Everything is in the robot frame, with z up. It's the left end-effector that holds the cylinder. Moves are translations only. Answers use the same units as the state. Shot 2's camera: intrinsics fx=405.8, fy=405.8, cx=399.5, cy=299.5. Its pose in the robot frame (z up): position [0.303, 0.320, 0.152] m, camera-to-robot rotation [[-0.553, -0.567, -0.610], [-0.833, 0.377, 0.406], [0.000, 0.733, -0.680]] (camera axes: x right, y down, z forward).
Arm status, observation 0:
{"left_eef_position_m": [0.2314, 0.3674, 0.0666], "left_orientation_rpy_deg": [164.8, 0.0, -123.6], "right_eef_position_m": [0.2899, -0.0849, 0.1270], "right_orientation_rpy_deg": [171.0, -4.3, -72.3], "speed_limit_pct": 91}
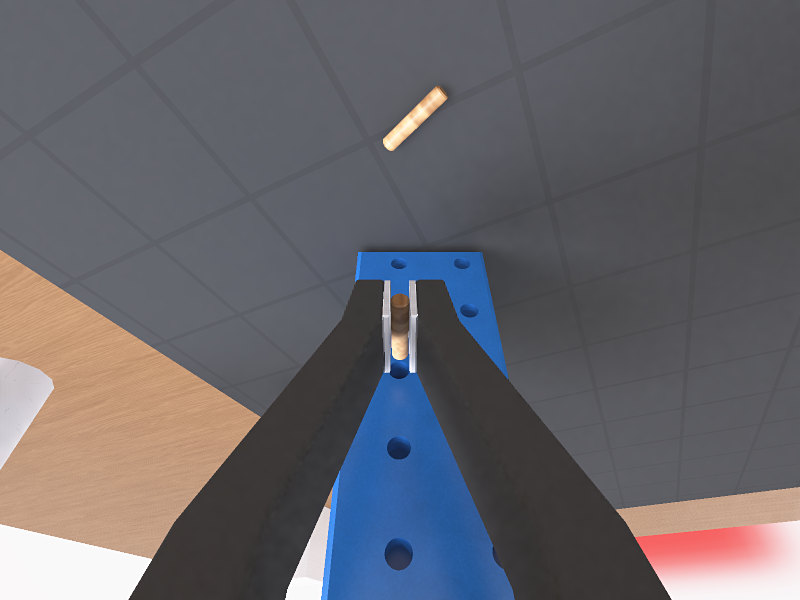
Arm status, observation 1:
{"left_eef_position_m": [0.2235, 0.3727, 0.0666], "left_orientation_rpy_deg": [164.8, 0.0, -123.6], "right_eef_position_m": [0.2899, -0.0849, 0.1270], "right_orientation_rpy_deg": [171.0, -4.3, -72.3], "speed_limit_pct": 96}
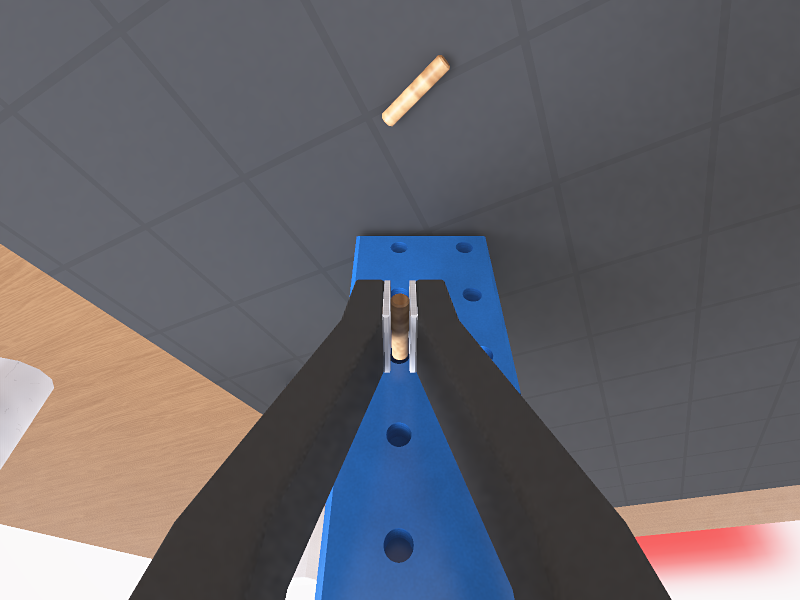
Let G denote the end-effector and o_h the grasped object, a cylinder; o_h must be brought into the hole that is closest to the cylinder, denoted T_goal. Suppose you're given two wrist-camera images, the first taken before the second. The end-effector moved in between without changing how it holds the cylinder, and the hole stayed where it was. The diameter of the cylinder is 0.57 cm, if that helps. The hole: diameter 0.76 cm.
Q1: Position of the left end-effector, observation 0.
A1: [0.2314, 0.3674, 0.0666]
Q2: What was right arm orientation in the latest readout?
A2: [171.0, -4.3, -72.3]
